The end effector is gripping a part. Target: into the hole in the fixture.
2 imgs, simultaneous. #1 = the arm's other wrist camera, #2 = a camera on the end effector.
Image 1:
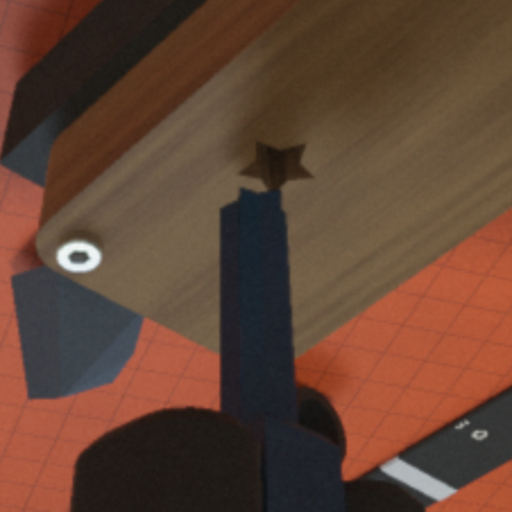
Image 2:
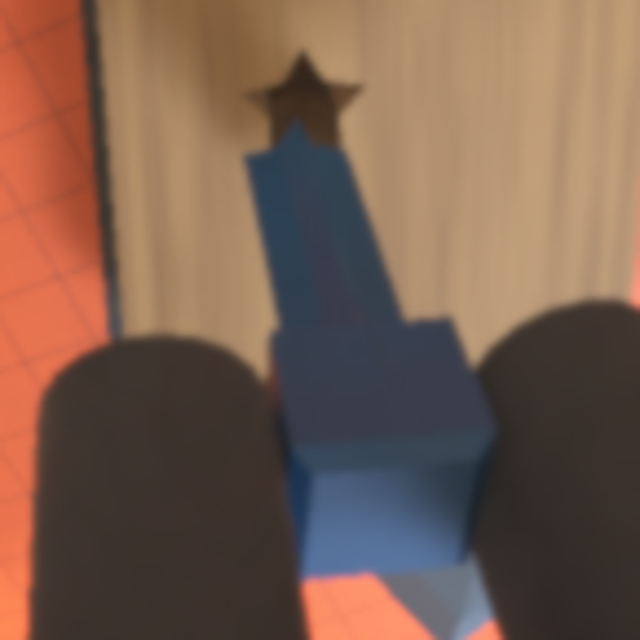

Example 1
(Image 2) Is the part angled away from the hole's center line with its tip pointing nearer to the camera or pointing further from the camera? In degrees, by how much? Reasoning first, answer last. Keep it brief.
Tip at [293, 163]
30 mm back along its center line: [370, 453]
If it were straight, that would be at [323, 399]
The difference has a component of 64.6 px further from the camera
At about 15.19 px/mm, that's 64.6 / 15.19 = 4.3 mm
Its back end leans asin(4.3 / 30) = 8° that way, so its tip points nearer to the camera
Final answer: 8° nearer
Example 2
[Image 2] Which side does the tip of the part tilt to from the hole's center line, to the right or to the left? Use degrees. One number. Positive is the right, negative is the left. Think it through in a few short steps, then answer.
Tip at [293, 163]
30 mm back along its center line: [370, 453]
If it were straight, that would be at [323, 399]
The difference has a component of 39.7 px to the right
At about 19.53 px/mm, that's 39.7 / 19.53 = 2.0 mm
Its back end leans asin(2.0 / 30) = 4° that way, so its tip points to the left
Final answer: -4
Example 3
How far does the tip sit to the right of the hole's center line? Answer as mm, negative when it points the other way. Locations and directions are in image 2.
-1.4
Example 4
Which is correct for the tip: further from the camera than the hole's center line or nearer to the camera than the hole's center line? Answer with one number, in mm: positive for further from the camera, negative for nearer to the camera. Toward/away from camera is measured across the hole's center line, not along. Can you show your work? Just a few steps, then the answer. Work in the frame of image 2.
Image 2: tip at [293, 163], hole at [304, 108]
Image 1: tip at [255, 200], hole at [277, 166]
Let g be the gap along the axis, d the offset away from image 2's camera, and s the offset to the right in image 2
s ≈ -1.4 mm
In image 2 it looks 3.7 mm out along the axis: 0.37 g + 0.93 d + 0.02 s = 3.7
In image 1 it looks 3.4 mm out along the axis: 0.74 g + 0.51 d + 0.44 s = 3.4
Solving: g = 3.7 mm, d = 2.5 mm
Final answer: 2.5
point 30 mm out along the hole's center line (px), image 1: [303, 433]
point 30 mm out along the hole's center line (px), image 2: [339, 317]
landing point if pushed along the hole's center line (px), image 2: [290, 143]
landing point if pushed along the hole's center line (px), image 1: [253, 175]
